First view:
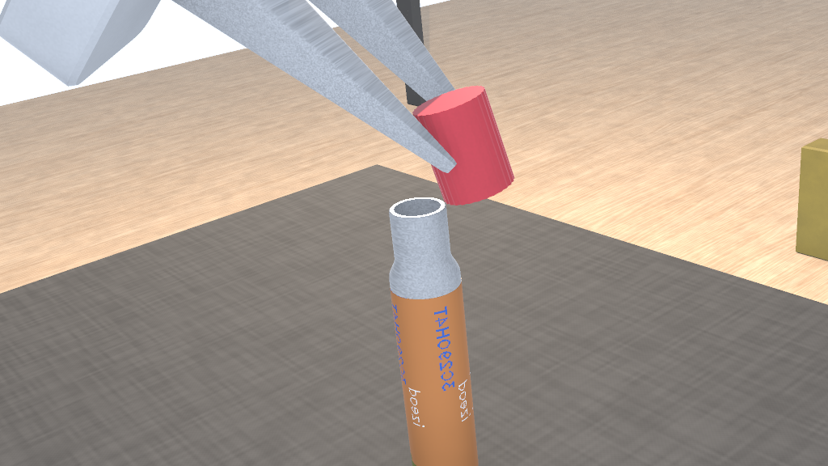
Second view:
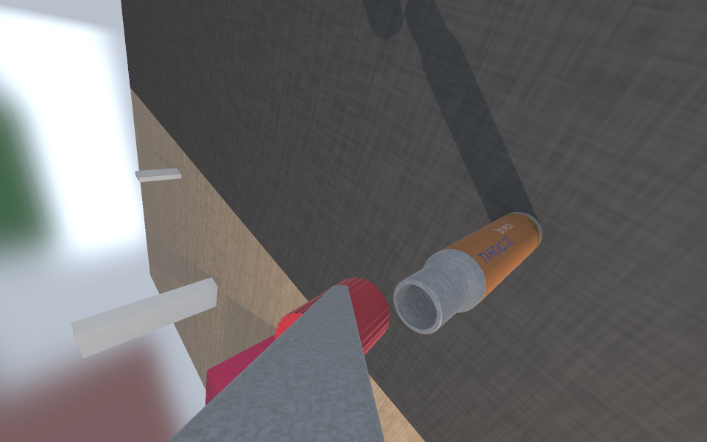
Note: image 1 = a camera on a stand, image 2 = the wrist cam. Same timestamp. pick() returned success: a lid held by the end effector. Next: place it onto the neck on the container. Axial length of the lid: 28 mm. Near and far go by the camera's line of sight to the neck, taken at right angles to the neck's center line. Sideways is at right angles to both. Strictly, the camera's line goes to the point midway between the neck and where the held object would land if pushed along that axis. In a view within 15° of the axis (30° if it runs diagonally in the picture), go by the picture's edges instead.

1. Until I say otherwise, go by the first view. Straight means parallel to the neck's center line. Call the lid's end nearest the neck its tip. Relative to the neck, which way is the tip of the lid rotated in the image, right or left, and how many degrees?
Right, 14 degrees
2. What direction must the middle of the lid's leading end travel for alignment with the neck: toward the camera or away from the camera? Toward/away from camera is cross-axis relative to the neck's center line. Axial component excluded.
Away
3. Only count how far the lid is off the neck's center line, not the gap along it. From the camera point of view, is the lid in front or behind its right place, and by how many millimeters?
In front, 3.0 mm
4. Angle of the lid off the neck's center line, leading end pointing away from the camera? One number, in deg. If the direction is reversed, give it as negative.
-2
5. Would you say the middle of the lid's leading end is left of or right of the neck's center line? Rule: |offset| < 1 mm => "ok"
Right
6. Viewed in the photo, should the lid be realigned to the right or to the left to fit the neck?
Left
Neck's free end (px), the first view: (417,207)
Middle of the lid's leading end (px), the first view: (479,188)
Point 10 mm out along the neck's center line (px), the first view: (414,176)
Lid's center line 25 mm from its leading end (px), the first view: (452,111)
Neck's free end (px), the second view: (415,307)
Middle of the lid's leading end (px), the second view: (360,308)
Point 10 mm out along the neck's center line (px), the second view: (395,321)
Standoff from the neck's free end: 5.1 mm
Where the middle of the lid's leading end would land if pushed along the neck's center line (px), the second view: (370,302)
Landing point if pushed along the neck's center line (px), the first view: (480,204)
